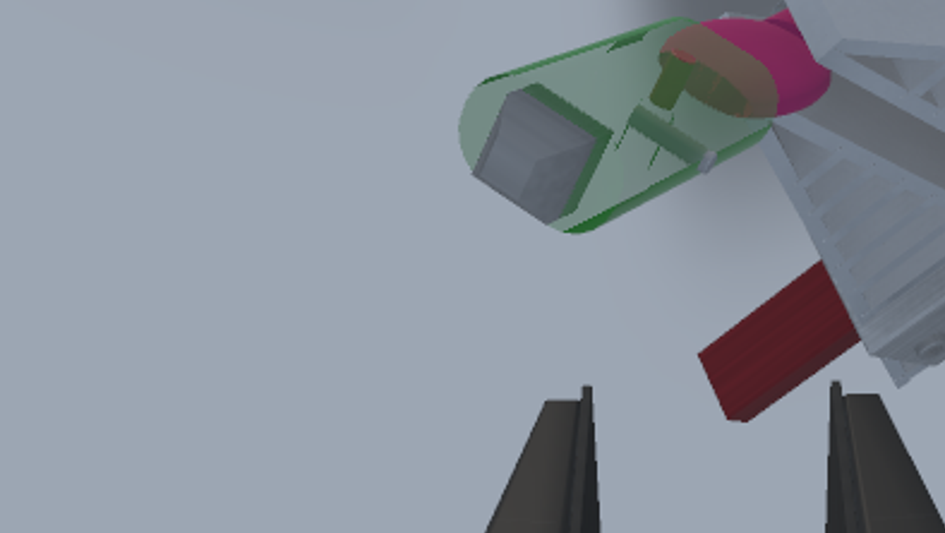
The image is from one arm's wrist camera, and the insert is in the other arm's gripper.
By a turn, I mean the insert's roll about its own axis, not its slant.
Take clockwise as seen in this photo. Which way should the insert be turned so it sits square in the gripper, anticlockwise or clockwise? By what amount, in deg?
21° clockwise

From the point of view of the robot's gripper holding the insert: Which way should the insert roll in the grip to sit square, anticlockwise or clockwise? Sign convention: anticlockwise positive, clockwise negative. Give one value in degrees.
21

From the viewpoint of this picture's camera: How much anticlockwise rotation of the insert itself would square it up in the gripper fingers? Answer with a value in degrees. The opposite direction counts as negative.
-21

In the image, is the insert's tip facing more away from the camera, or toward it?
Toward
